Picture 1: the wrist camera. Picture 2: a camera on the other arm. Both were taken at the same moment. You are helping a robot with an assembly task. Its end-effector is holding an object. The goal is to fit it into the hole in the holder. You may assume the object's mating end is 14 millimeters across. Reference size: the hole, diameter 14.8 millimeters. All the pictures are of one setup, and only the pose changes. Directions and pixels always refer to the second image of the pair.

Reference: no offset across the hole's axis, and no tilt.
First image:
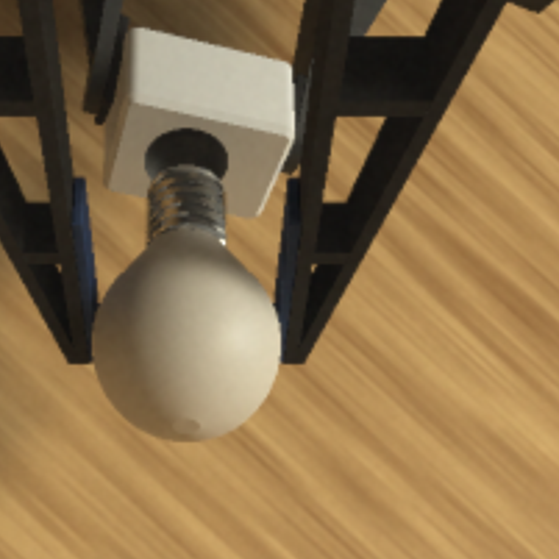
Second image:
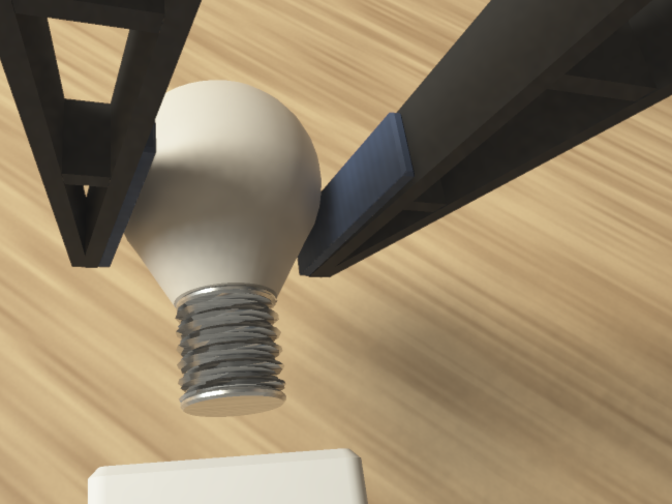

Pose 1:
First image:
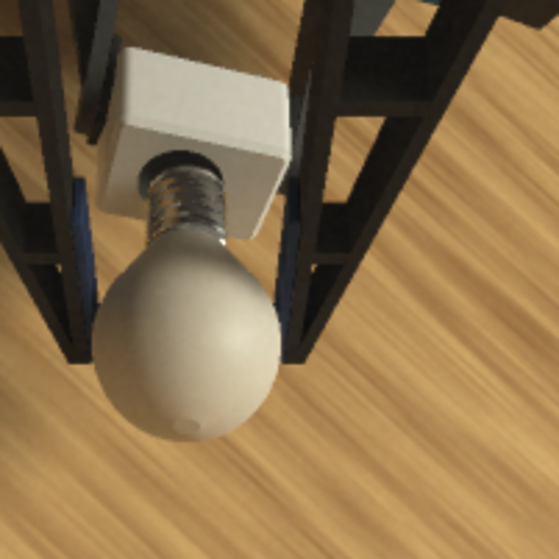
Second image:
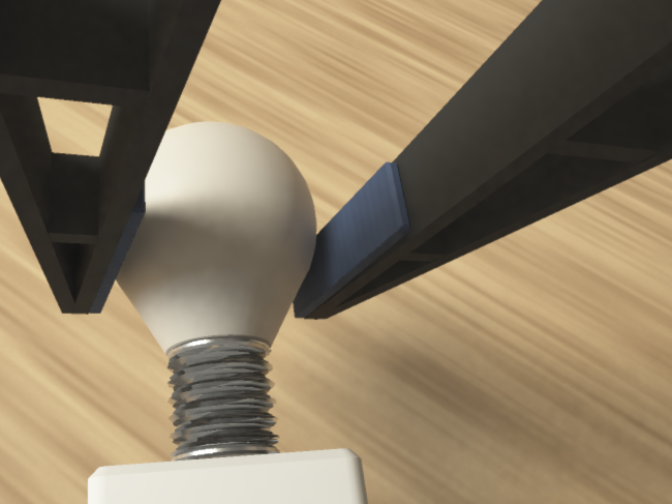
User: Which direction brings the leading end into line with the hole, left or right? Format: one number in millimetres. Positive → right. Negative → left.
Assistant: 1
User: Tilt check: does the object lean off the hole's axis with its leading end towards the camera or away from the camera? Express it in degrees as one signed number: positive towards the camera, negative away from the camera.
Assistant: 0
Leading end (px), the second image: (226, 462)
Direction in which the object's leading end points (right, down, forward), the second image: [0.08, 0.89, -0.45]

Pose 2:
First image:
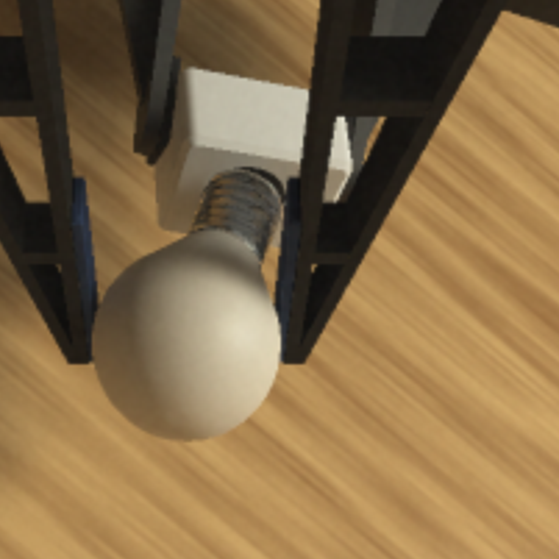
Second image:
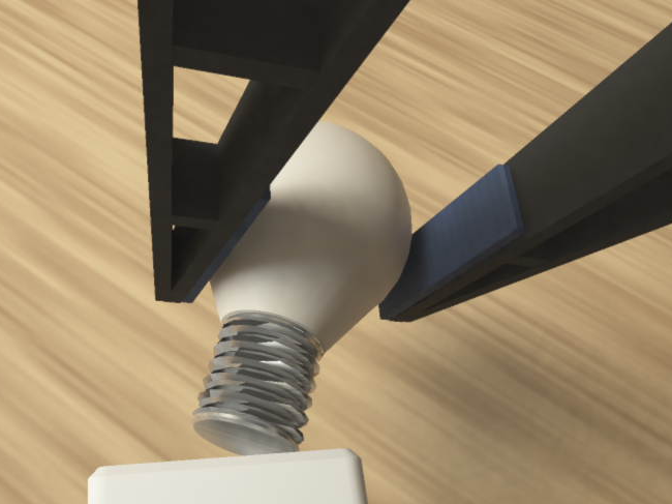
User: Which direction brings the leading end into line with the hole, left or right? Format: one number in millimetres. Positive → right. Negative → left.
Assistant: -1
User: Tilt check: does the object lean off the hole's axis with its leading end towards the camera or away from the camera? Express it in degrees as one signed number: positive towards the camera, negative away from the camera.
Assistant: 8
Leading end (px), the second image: (243, 441)
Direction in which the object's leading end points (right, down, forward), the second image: [-0.28, 0.79, -0.54]

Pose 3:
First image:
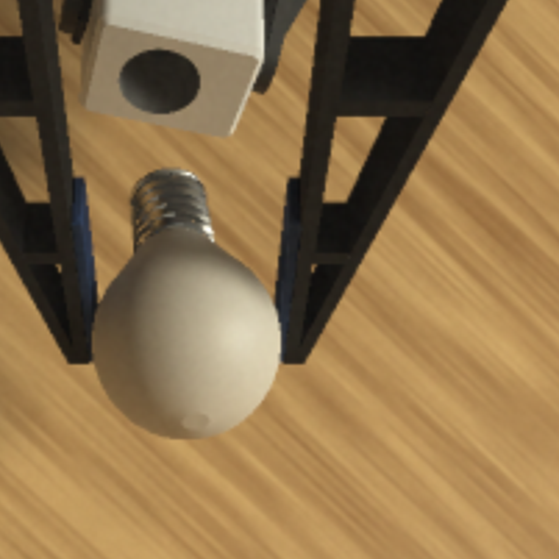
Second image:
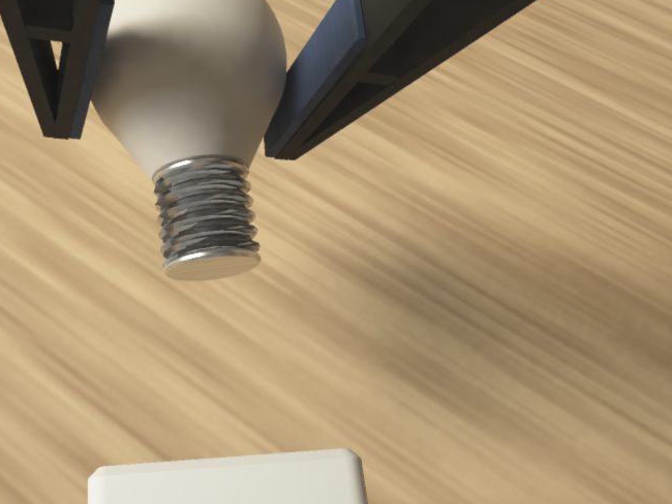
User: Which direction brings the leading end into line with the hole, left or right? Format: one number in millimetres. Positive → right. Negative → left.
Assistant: 1
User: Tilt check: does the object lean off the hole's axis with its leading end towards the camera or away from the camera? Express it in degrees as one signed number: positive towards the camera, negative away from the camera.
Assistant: -8
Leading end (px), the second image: (213, 269)
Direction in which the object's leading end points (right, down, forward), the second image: [0.14, 0.94, -0.32]
